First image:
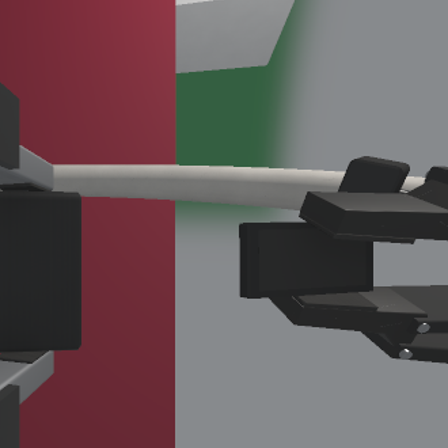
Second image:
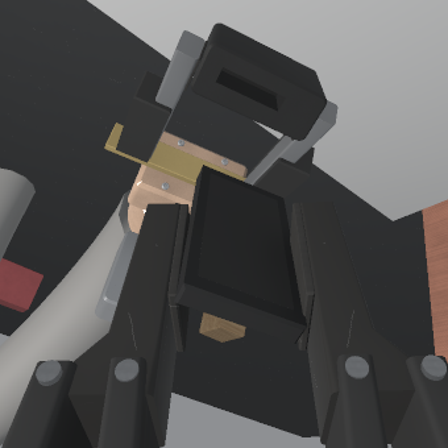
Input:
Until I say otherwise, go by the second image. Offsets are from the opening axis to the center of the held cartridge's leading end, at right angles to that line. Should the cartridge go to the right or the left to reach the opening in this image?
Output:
The right
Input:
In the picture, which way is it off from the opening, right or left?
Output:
left
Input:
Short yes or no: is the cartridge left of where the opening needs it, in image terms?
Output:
Yes
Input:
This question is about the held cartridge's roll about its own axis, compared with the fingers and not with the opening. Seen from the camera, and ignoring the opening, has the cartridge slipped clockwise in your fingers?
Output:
Yes
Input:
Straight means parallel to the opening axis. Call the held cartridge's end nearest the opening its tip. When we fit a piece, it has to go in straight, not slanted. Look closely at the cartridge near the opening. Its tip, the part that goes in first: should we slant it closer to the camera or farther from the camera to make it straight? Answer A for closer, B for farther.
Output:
A
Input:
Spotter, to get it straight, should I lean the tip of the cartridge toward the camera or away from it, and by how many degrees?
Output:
Toward the camera, 5°
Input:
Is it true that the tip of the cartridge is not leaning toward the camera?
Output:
Yes
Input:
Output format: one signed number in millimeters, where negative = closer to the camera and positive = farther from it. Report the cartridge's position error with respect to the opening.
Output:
11
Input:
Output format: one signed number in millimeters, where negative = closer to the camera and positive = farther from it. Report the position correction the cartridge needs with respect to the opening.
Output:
-11
